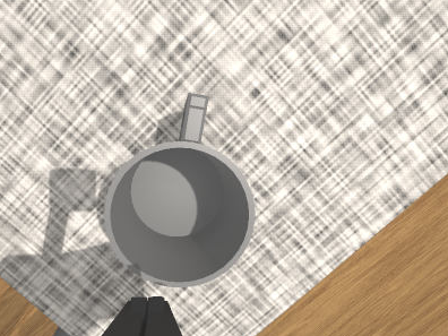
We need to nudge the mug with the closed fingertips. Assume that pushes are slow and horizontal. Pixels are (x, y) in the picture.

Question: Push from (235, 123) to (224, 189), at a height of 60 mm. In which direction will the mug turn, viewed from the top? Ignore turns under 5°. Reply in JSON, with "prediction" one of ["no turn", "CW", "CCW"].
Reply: {"prediction": "CW"}
